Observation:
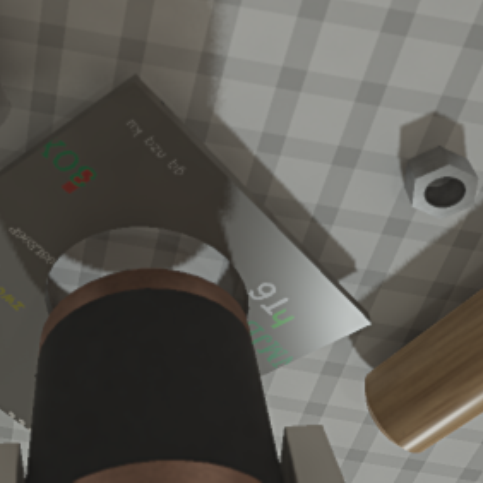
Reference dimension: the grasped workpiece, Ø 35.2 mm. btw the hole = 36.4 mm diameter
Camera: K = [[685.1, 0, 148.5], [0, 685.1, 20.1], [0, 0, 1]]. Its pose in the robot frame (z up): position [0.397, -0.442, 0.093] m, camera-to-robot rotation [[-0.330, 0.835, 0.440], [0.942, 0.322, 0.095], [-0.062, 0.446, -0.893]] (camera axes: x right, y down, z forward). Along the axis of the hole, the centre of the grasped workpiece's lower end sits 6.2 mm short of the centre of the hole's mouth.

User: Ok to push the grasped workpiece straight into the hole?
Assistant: No. Swing the grasped workpiece's rear end 7° to the left, pivoting on its leading end. Then guide it straight in.
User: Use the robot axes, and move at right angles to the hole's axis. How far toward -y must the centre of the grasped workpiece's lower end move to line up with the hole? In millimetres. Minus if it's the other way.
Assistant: 0
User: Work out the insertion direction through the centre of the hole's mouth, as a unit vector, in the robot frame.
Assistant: [0.00, 0.00, -1.00]
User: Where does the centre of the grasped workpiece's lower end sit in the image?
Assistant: [145, 335]
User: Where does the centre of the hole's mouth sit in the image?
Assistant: [146, 304]
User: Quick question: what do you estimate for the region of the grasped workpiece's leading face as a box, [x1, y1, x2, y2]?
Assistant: [53, 268, 235, 394]
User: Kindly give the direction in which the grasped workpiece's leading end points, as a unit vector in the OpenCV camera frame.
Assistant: [-0.05, -0.45, 0.89]
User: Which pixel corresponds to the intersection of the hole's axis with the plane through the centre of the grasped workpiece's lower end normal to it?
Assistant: [143, 334]
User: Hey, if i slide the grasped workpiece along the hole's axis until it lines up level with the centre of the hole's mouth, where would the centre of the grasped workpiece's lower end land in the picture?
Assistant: [147, 305]
